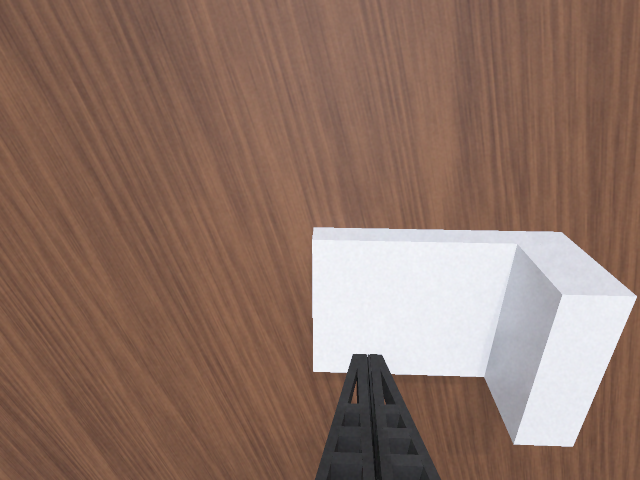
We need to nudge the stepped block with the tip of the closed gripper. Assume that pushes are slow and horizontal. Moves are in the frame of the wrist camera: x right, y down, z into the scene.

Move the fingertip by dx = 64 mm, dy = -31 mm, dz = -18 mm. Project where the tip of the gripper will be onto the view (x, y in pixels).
(629, 258)

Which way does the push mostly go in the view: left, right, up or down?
right

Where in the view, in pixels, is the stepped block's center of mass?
(470, 320)

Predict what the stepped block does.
It slides, and turns clockwise by about 15° (seen from above).
